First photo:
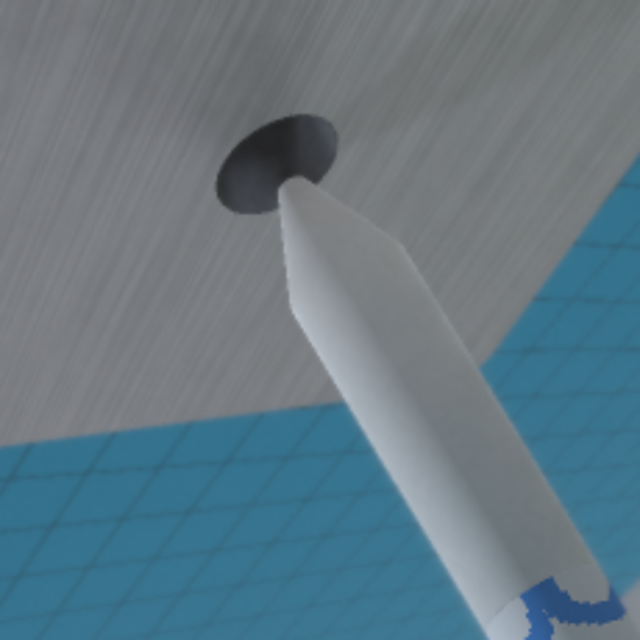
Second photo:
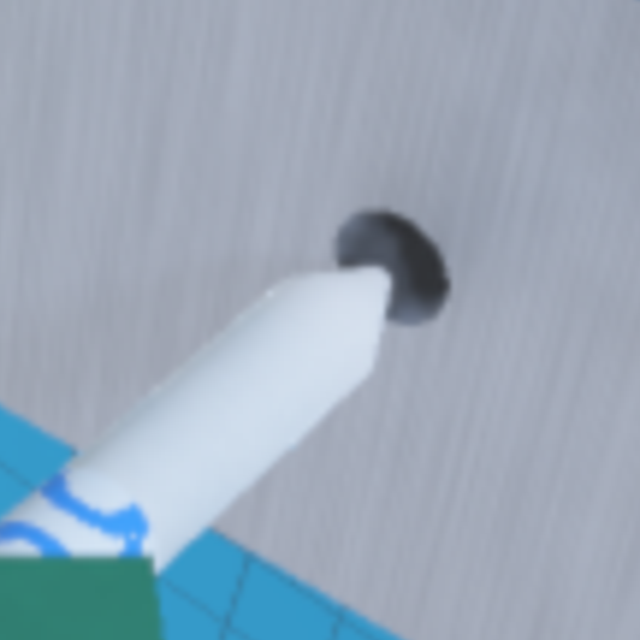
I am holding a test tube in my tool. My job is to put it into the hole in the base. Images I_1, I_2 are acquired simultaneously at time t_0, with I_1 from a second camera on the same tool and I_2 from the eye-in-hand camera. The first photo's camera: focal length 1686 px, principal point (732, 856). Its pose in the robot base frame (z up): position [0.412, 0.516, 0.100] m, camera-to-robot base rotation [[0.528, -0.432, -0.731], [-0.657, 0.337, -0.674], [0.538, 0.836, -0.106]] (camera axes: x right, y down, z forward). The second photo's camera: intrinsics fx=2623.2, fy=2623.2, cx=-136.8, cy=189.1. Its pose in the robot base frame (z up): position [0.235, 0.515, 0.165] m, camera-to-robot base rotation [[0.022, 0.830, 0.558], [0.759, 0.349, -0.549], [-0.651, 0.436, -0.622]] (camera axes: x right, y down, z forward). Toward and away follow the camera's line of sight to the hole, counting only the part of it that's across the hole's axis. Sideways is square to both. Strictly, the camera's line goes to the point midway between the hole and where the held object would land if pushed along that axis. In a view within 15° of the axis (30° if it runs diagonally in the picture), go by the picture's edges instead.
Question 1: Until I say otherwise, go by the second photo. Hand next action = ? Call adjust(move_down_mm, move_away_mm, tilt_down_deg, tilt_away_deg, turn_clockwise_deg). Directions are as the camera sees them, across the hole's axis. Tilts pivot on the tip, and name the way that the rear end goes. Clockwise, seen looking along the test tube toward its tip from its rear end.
adjust(0.0, 0.0, -1, 1, 0)
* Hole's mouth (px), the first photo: (278, 165)
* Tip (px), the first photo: (292, 187)
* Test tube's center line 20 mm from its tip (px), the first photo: (449, 446)
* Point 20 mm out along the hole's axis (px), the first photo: (441, 419)
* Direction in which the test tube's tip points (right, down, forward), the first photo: [-0.52, -0.85, 0.11]
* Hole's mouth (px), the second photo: (391, 267)
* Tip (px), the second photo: (377, 279)
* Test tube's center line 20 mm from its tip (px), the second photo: (210, 429)
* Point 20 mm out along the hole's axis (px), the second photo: (220, 415)
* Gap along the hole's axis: 1.8 mm
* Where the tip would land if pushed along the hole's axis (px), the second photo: (391, 267)
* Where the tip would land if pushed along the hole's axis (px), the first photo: (278, 165)
